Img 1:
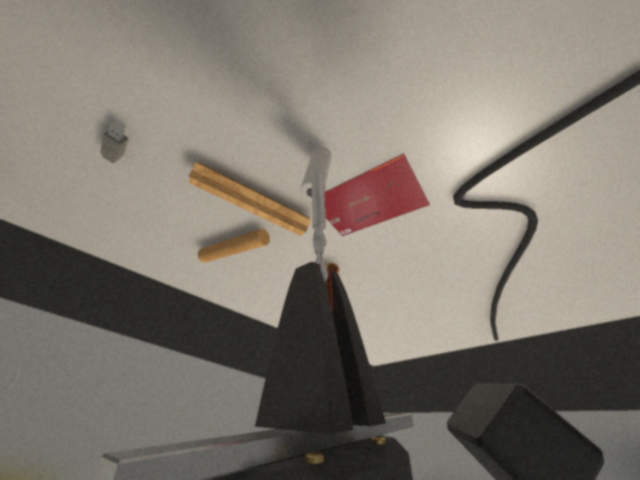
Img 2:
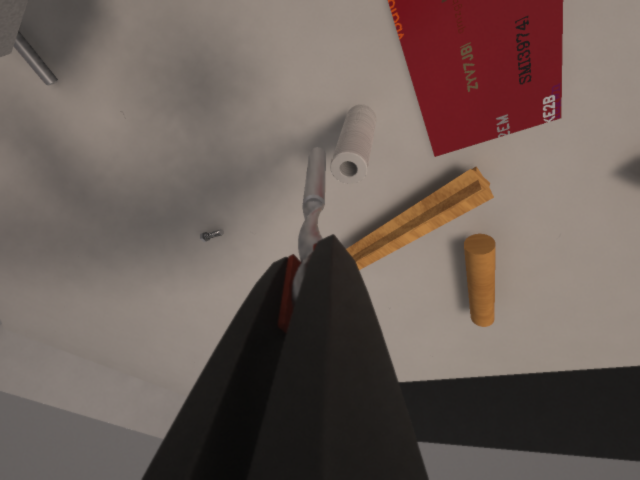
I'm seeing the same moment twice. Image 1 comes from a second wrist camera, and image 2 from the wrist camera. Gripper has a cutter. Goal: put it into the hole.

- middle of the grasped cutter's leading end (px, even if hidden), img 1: [317, 176]
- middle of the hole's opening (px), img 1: [311, 193]
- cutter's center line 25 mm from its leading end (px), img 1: [318, 209]
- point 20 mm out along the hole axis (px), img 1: [306, 214]
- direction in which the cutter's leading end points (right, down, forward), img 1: [-0.02, -0.86, 0.52]
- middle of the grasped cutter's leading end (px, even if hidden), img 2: [317, 154]
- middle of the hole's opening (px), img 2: [348, 169]
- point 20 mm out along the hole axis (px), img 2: [340, 200]
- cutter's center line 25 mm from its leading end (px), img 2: [315, 185]
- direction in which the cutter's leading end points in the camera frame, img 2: [0.03, -0.65, 0.76]
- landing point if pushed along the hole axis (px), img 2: [318, 153]
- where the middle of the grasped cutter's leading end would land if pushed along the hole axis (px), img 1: [318, 175]
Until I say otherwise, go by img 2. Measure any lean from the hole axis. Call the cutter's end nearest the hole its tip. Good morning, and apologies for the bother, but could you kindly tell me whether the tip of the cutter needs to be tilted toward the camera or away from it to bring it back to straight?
Toward
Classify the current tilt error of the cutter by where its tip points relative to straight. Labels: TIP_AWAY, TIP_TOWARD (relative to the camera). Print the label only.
TIP_AWAY
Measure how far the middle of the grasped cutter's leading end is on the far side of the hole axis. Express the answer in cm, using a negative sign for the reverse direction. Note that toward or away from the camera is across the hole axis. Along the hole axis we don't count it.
-0.26
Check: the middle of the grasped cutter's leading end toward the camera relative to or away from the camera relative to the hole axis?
toward
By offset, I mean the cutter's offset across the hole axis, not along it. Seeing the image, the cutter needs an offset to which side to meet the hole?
The right
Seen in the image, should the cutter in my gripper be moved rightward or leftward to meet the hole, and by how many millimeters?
Rightward, 14.0 mm
